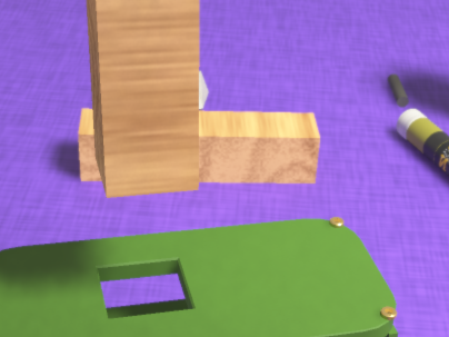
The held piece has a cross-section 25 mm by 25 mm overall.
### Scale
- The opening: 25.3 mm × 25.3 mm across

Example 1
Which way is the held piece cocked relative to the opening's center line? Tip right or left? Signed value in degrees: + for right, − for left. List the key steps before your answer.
Tip at [145, 173]
30 mm back along its center line: [142, 71]
If it were straight, that would be at [144, 75]
The difference has a component of 1.5 px left
At about 3.84 px/mm, that's 1.5 / 3.84 = 0.4 mm
Its back end leans asin(0.4 / 30) = 1° that way, so its tip points right
Final answer: 1

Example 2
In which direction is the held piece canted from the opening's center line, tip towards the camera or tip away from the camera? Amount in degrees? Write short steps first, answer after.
Tip at [145, 173]
30 mm back along its center line: [142, 71]
If it were straight, that would be at [144, 75]
The difference has a component of 4.0 px away from the camera
At about 1.66 px/mm, that's 4.0 / 1.66 = 2.4 mm
Its back end leans asin(2.4 / 30) = 5° that way, so its tip points towards the camera
Final answer: towards, 5 degrees

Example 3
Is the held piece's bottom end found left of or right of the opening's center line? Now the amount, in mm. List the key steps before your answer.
Tip at [145, 173], opening at [144, 286]
Gap along the axis ≈ 40.3 mm
Pushed straight in, it lands at [147, 286]
Its miss has a component of 2.9 px right
Scale that way ≈ 3.3 px/mm
Offset = 2.9 / 3.3 = 0.9 mm
Final answer: right, 0.9 mm
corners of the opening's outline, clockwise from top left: [97, 266], [177, 258], [193, 307], [108, 317]
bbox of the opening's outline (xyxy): [97, 258, 193, 317]
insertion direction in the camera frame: [-0.07, 0.80, 0.59]
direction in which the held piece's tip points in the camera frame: [-0.05, 0.85, 0.53]
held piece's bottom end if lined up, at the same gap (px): [142, 173]
